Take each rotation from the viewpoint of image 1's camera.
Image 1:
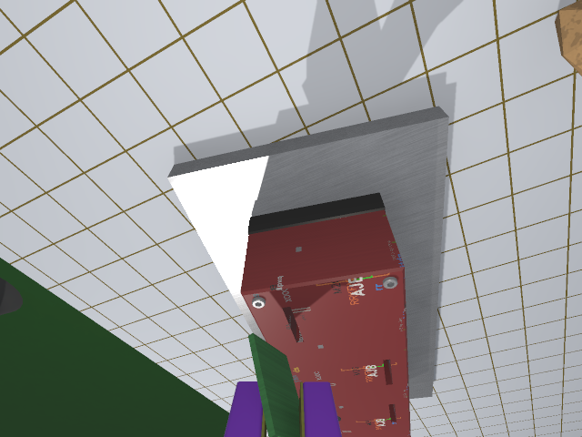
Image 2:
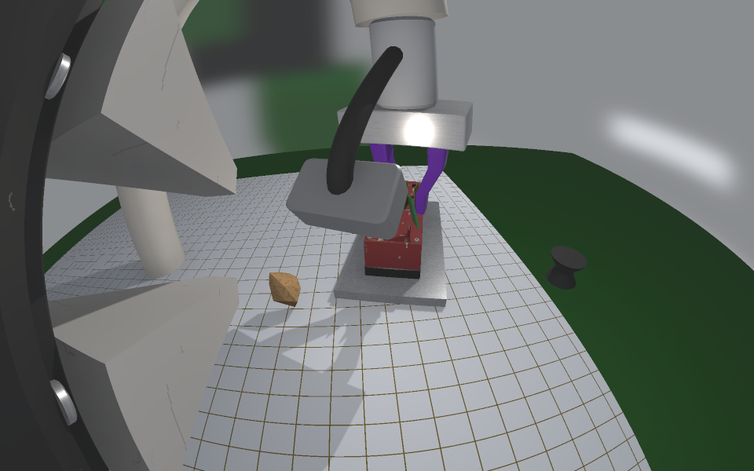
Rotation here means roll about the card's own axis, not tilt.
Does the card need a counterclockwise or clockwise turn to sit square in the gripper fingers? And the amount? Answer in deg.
Clockwise, 30°
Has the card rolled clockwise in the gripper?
No
